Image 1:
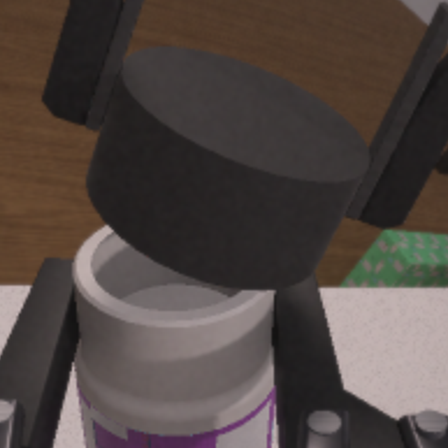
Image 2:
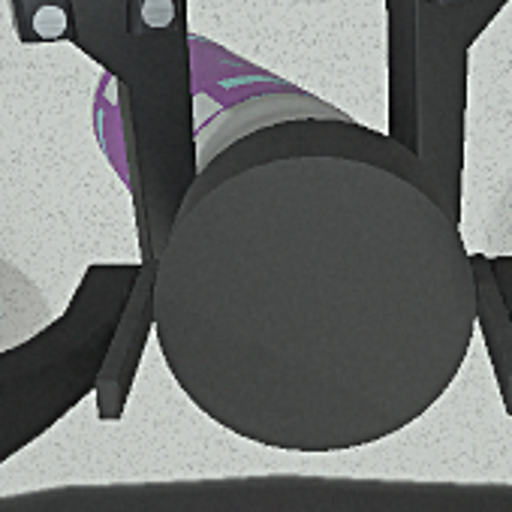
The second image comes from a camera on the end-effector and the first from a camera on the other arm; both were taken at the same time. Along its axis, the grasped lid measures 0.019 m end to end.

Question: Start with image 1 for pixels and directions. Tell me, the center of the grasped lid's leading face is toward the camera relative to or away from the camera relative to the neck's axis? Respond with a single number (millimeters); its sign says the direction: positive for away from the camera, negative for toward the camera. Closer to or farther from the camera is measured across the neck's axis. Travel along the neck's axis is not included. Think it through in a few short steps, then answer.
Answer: Image 1: leading end at [205, 211], neck at [174, 259]
Image 2: leading end at [315, 257], neck at [324, 246]
Let g be the gap along the axis, d the offset away from image 1's camera, and s the offset to the right in image 1
s ≈ 5.2 mm
In image 1 it looks 7.6 mm out along the axis: 0.82 g + 0.57 d - 0.01 s = 7.6
In image 2 it looks 2.0 mm across the axis (down is positive): 0.64 d + 0.77 s = 2.0
Solving: g = 11.5 mm, d = -3.1 mm
Answer: -3.1

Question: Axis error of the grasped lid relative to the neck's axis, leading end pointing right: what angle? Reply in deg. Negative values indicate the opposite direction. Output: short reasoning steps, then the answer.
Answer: Leading end at [205, 211]
10 mm back along its center line: [227, 158]
If it were straight, that would be at [206, 155]
The difference has a component of 21.5 px right
At about 6.51 px/mm, that's 21.5 / 6.51 = 3.3 mm
Its back end leans asin(3.3 / 10) = 19° that way, so its leading end points left
Answer: -19
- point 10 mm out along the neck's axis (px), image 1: [173, 209]
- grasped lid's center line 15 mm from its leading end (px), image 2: [314, 299]
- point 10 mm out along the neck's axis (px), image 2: [348, 267]
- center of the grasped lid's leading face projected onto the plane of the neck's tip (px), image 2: [289, 233]
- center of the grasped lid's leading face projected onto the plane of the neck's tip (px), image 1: [205, 269]
